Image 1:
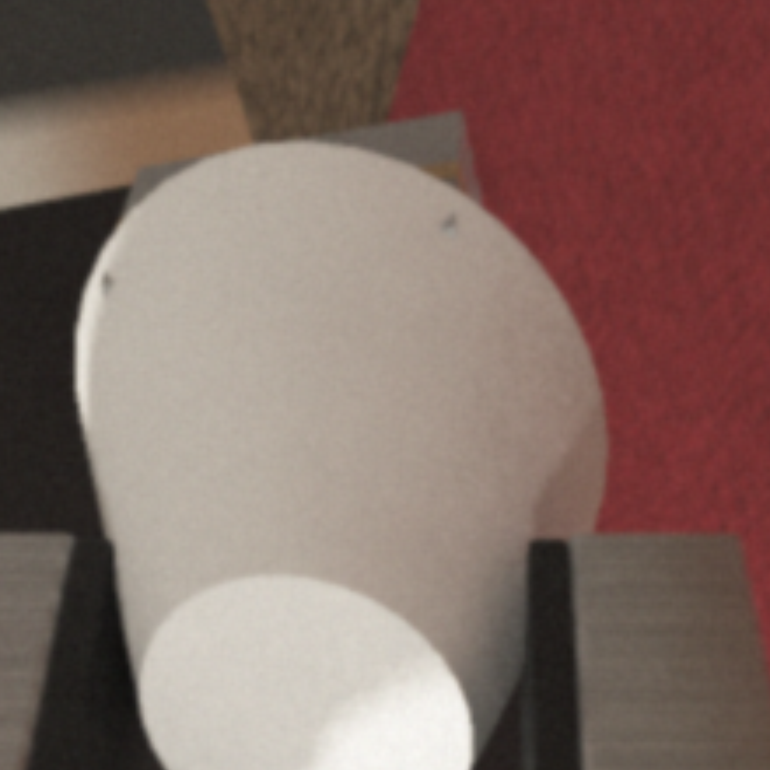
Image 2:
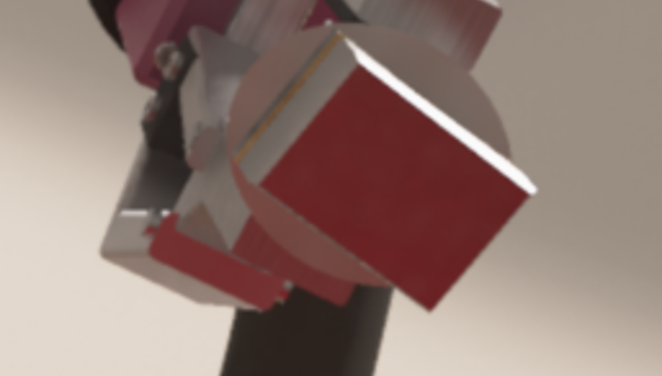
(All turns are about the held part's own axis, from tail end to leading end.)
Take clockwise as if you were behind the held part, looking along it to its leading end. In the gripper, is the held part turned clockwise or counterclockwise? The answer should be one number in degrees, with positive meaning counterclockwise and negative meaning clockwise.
11.6

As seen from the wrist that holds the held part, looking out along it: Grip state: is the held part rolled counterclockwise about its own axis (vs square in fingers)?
Yes

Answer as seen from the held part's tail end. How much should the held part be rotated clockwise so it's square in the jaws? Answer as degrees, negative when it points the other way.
11.6
